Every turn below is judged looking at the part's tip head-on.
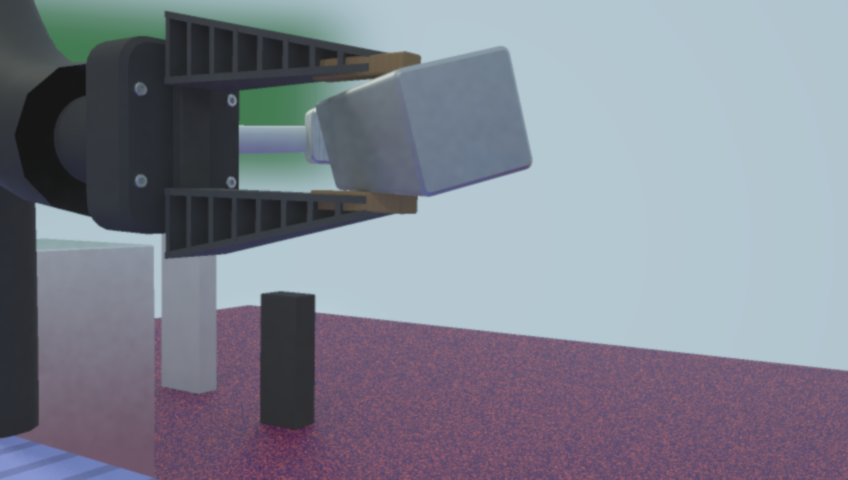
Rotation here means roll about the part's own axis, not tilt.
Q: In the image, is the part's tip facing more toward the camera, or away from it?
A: toward
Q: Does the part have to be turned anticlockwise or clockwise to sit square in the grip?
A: clockwise
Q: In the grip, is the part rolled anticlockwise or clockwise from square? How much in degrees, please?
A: anticlockwise, 16 deg
